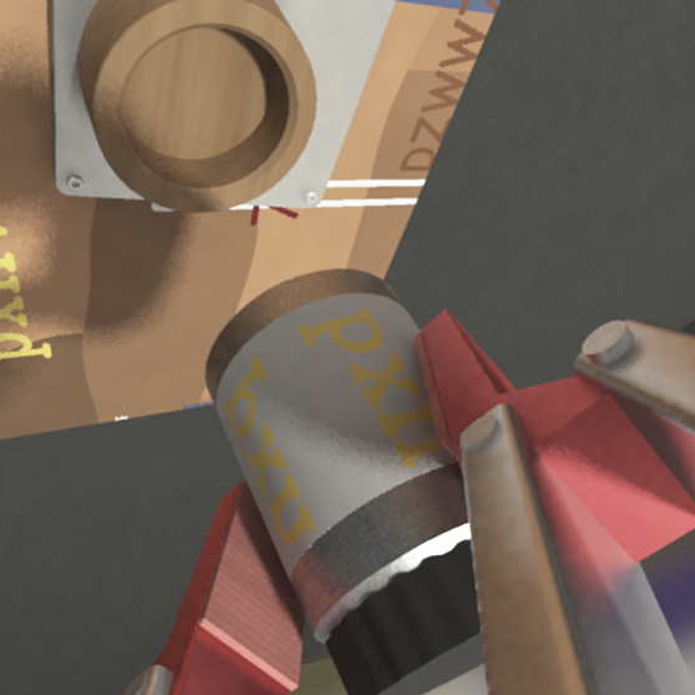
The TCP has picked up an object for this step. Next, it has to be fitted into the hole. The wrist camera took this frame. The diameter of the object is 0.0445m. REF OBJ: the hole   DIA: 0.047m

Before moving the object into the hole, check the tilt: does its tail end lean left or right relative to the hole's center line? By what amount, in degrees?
right, 4°
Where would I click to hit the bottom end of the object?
(302,345)
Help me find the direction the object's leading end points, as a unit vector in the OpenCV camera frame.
[-0.43, -0.78, 0.45]
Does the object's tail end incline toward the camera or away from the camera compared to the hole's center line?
toward
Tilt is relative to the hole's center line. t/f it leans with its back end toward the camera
true
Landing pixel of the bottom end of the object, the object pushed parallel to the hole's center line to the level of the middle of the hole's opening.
(195,108)
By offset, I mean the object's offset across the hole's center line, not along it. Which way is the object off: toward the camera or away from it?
Toward the camera, 5.4 mm.
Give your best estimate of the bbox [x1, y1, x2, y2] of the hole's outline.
[125, 31, 291, 192]
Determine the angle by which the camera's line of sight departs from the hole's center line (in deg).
36°
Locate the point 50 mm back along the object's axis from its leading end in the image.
(411,544)
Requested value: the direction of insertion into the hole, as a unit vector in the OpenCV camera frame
[-0.38, -0.83, 0.42]
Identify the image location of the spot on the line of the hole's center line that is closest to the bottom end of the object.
(319,353)
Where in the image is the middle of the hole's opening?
(212,120)
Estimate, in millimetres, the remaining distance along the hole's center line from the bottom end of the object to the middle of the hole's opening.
84.8 mm
